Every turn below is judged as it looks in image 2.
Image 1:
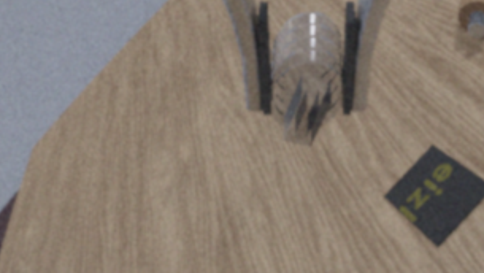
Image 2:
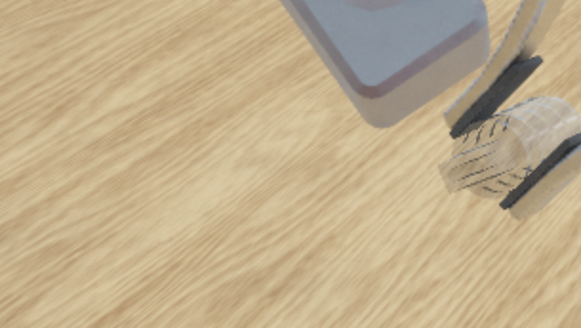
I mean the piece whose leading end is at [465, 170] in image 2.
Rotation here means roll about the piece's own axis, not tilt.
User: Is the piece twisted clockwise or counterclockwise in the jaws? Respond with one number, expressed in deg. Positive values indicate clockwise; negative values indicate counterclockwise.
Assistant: 17.8

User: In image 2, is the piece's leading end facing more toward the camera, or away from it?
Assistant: toward

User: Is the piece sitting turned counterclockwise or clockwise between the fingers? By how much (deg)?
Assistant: 17.8° clockwise
